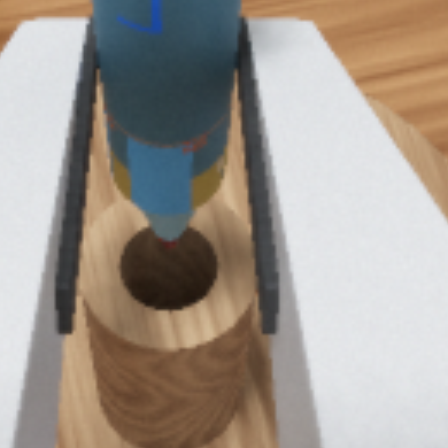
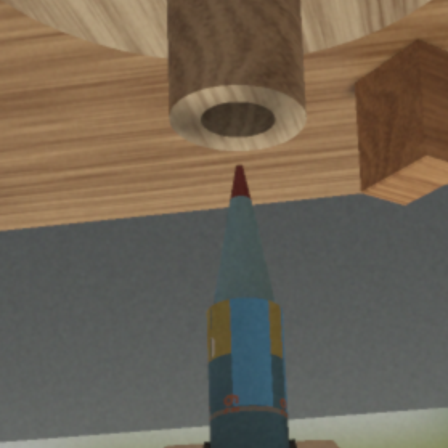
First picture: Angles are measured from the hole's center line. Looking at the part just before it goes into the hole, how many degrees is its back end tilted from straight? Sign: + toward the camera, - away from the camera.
+5°
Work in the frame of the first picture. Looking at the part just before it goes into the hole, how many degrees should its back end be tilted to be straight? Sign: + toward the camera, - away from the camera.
-5°
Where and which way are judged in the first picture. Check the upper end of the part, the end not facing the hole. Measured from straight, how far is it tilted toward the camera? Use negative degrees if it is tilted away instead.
5°
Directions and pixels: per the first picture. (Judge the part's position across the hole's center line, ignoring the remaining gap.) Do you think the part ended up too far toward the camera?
Yes
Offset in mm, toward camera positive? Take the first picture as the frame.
1.1 mm
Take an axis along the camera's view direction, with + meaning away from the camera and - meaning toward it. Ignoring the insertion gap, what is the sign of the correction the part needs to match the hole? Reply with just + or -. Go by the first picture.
+
